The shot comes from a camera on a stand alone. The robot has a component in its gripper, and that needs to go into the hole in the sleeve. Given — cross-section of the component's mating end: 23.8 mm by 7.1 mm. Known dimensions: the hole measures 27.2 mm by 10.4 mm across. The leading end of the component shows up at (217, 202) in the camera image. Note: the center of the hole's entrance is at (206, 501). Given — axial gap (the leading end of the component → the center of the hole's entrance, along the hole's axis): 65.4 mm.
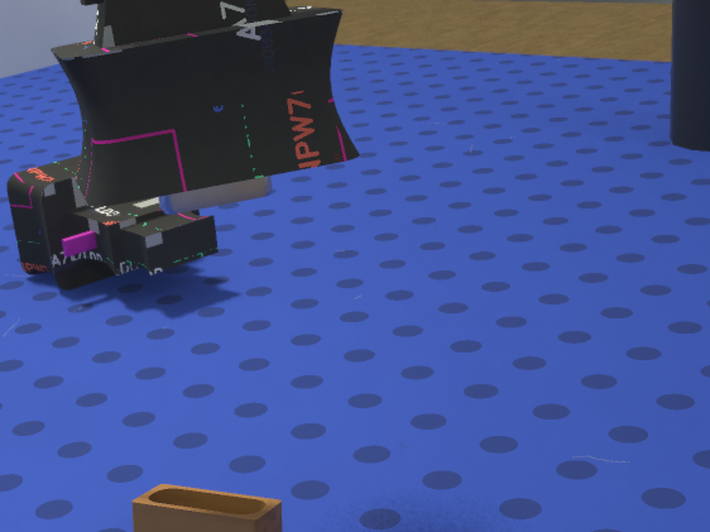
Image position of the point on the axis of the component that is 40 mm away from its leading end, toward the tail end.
(186, 5)
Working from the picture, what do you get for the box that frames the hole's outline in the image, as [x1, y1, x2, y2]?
[141, 486, 272, 516]
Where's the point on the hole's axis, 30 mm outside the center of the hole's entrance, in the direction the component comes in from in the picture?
(203, 368)
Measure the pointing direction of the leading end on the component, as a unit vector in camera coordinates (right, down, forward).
[0.15, 0.93, 0.34]
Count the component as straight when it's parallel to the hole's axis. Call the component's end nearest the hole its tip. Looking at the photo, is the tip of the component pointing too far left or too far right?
It's pointing too far right.
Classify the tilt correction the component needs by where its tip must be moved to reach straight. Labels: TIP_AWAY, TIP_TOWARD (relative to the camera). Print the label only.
TIP_TOWARD
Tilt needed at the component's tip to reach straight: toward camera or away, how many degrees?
Toward, 6.4°
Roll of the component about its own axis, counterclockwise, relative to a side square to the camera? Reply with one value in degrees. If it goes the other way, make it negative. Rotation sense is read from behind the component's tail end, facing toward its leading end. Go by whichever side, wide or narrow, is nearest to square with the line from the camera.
9.0
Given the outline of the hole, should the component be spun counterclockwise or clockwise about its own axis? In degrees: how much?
Clockwise, 37.0°
